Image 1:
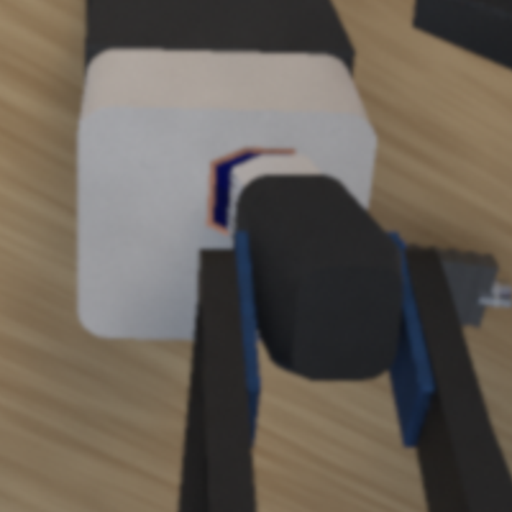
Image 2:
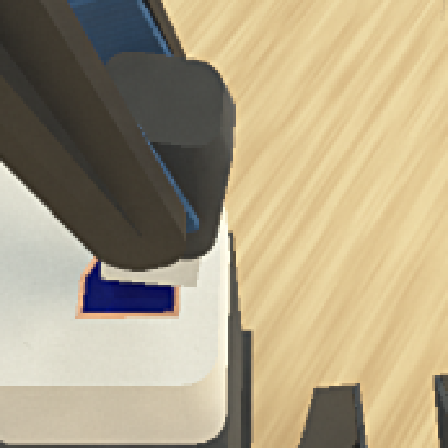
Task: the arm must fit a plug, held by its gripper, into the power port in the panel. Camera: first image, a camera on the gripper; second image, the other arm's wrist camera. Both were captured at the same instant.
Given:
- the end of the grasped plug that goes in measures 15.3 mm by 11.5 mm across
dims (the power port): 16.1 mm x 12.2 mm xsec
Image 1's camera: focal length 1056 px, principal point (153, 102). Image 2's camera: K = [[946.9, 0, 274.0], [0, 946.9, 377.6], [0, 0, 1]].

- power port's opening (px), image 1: (249, 195)
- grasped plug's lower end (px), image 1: (265, 200)
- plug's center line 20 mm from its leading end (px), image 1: (299, 250)
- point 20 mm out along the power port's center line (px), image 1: (260, 260)
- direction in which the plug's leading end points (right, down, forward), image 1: [-0.13, -0.26, 0.96]
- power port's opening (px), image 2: (130, 283)
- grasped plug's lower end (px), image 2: (152, 252)
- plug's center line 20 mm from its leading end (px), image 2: (156, 190)
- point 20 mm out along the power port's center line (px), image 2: (111, 214)
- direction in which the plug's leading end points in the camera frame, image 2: [-0.15, 0.33, 0.93]
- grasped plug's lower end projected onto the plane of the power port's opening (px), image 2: (160, 288)
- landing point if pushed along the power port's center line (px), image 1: (259, 166)

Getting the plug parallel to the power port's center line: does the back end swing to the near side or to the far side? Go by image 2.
far side

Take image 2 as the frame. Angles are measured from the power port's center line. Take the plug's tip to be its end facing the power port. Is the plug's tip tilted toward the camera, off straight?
No.

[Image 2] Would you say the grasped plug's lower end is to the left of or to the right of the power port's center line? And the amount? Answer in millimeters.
4.9 mm right

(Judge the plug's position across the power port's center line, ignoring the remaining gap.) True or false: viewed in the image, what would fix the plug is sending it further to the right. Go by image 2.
False

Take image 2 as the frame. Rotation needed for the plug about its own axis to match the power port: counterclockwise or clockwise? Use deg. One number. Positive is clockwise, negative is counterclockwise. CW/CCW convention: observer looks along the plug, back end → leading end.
-1.8

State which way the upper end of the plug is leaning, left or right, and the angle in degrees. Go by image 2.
Right, 7.1 degrees

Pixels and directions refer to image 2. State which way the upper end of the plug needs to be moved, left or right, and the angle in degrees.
Left, 7.1 degrees

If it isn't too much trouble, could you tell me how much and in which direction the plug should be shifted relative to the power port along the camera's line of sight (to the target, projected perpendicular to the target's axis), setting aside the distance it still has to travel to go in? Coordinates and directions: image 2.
2.6 mm away from the camera

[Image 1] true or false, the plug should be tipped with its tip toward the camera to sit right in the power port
true

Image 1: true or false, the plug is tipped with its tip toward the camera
false
